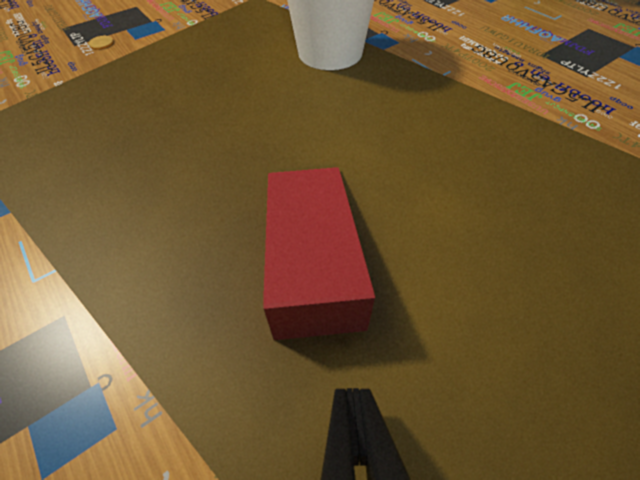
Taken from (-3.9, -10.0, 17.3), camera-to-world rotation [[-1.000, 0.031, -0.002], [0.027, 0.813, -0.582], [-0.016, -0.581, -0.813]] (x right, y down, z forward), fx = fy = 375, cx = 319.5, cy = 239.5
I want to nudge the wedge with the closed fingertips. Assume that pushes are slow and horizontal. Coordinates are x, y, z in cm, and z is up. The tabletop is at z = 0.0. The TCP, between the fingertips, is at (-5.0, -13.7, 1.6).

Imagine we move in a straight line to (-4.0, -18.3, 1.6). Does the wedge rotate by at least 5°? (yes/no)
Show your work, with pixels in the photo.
The push goes from (352, 392) to (323, 289).
In the photo, it goes mostly up.
The center of mass is at (312, 253).
The push's line passes through the center of mass.
Pushing up, through the center of mass, slides it with almost no turn.
Answer: no
